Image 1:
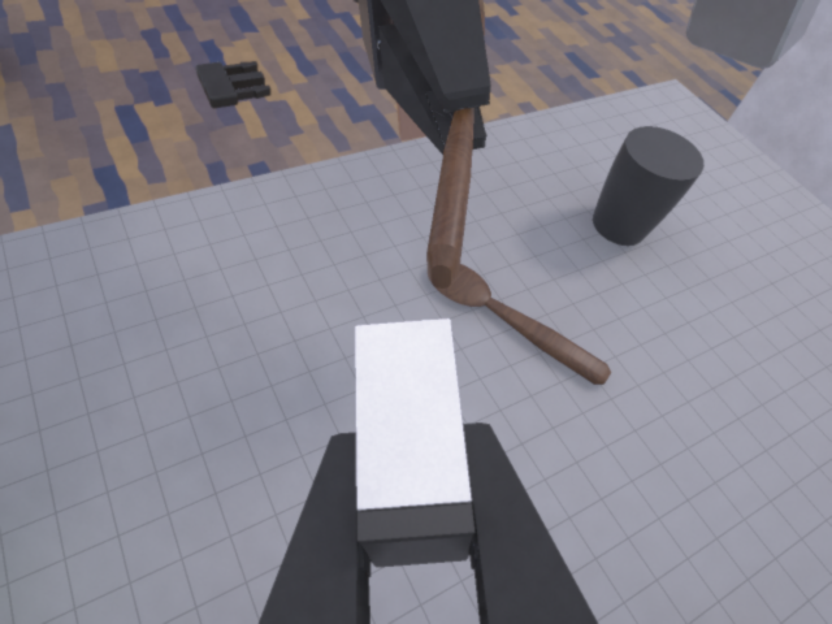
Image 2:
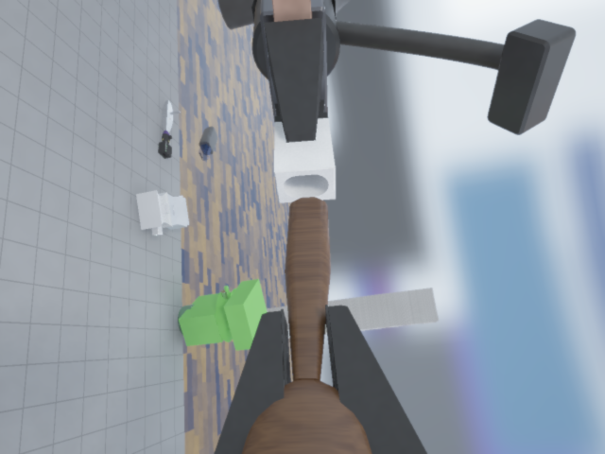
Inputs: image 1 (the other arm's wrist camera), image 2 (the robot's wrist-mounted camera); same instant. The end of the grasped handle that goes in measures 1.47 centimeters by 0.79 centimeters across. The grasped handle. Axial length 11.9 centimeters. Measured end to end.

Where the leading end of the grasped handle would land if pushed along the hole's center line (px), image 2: (306,170)
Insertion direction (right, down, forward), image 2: [-0.03, -0.76, 0.65]
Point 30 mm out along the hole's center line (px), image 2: (309,239)
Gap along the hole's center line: 18.9 mm
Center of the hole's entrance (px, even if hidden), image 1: (405,351)
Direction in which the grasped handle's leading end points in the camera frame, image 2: [0.02, -0.61, 0.79]

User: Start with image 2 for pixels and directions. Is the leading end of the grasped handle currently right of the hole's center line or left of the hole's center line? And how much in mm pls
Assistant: 0.6 mm right

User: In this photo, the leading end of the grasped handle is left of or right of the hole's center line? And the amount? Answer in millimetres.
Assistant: 0.6 mm right
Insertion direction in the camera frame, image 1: [0.06, 0.84, -0.53]
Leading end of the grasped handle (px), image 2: (308,202)
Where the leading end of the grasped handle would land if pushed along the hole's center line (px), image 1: (448,346)
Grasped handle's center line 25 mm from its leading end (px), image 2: (308,242)
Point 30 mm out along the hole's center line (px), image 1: (399,245)

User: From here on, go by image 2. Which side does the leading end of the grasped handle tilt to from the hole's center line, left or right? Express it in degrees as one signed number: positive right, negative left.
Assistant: 2

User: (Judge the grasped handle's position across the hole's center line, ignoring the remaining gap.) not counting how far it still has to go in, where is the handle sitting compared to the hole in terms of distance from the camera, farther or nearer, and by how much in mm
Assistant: nearer, 9.5 mm

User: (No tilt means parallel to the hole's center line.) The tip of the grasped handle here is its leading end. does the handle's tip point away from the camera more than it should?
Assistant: yes
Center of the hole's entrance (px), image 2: (305,186)
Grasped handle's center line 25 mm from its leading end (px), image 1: (452,202)

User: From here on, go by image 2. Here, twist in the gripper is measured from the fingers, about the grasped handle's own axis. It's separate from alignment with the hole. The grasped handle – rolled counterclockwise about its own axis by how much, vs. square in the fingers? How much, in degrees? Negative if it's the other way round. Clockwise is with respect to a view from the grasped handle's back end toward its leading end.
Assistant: -1
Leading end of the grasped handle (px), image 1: (441,277)

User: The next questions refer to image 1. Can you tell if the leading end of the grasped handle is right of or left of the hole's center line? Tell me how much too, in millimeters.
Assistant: 9.5 mm right
